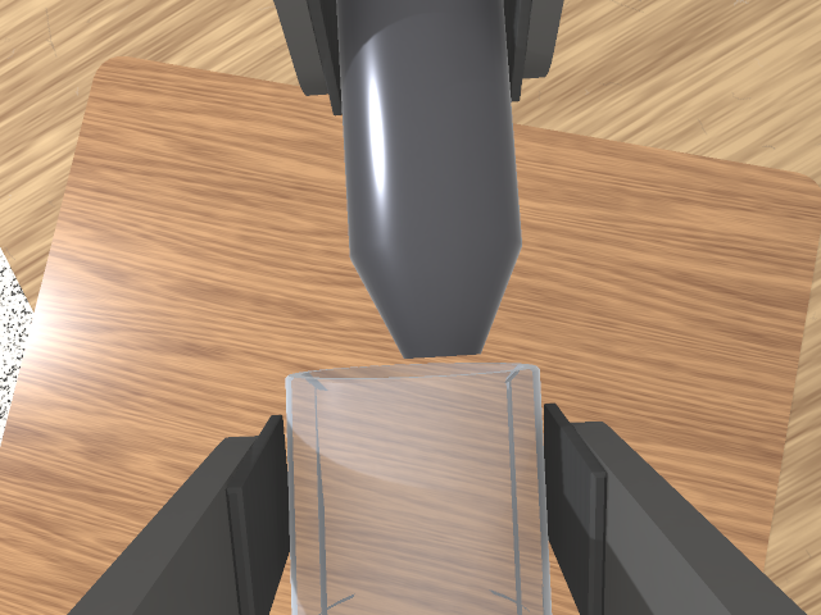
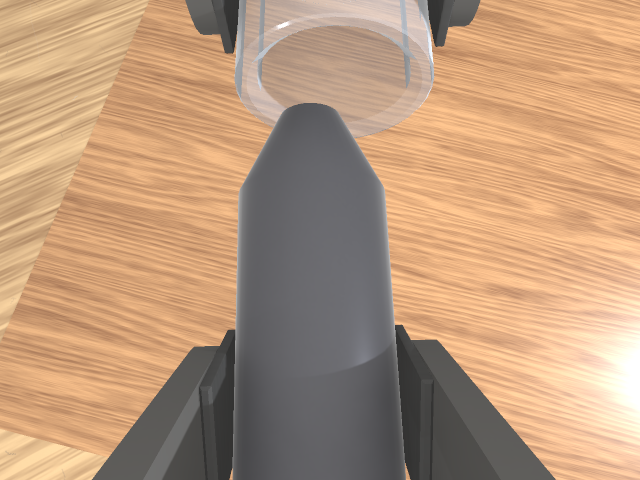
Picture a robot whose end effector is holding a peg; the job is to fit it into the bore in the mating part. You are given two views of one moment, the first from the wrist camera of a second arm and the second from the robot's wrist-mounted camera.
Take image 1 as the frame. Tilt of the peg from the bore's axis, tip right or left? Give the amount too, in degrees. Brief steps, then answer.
Tip at [442, 356]
50 mm back along its center line: [423, 69]
If it were straight, that would be at [430, 64]
The difference has a component of 6.8 px left
At about 5.79 px/mm, that's 6.8 / 5.79 = 1.2 mm
Its tail end leans asin(1.2 / 50) = 1° that way, so its tip points right
Answer: 1° right
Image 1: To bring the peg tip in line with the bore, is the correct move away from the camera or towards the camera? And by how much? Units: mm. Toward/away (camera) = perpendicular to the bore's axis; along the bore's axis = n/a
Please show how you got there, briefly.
Image 1: tip at [442, 356], bore at [412, 369]
Image 2: tip at [310, 120], bore at [333, 90]
Let g be the gap along the axis, d the offset away from image 1's camera, and s the offset to the right in image 1
s ≈ 4.9 mm
In image 1 it looks 2.0 mm out along the axis: 1.0 g + 0.05 d = 2.0
In image 2 it looks 5.7 mm out along the axis: 0.81 g + 0.58 d - 0.02 s = 5.7
Solving: g = 1.6 mm, d = 7.7 mm
Answer: 7.7 mm towards
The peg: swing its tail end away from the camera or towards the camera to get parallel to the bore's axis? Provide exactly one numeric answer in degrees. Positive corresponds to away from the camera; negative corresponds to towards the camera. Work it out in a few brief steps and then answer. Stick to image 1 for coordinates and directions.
If it were straight, the peg would be seen about 88° from end-on
It's seen about 90° from end-on
Its tail end leans 90 - 88 = 2° away from the camera, so its tip points towards the camera
Answer: -2
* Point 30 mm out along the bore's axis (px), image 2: [336, 237]
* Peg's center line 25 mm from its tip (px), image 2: [312, 234]
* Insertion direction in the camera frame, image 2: [-0.01, -0.95, 0.30]
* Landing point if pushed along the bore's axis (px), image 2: [310, 113]
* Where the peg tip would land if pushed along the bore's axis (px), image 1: [442, 365]
